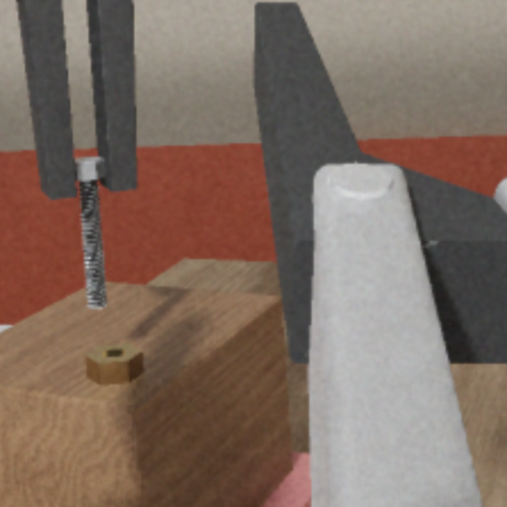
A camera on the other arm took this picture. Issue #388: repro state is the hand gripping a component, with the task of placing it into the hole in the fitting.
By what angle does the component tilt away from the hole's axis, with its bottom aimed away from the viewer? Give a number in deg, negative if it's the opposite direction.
0

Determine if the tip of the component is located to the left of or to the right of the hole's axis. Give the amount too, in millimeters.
left, 2.4 mm

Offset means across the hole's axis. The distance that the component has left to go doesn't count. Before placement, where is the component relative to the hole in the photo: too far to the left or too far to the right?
It's too far to the left.

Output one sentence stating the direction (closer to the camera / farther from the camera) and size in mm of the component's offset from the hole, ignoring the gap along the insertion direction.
The component is 3.3 mm farther from the camera.

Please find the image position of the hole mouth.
[113, 353]

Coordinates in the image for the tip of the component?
[97, 306]

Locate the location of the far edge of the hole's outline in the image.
[113, 349]

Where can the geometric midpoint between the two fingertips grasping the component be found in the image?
[88, 189]

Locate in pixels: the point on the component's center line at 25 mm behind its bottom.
[87, 177]

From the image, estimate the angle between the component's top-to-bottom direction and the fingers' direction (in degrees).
0 degrees

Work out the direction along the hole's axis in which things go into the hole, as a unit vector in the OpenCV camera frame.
[0.07, 1.00, 0.05]

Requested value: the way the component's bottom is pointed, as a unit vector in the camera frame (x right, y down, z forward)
[0.07, 1.00, 0.05]

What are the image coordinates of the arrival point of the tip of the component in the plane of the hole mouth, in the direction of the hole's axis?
[100, 348]

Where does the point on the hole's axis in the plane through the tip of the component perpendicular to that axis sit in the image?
[110, 310]
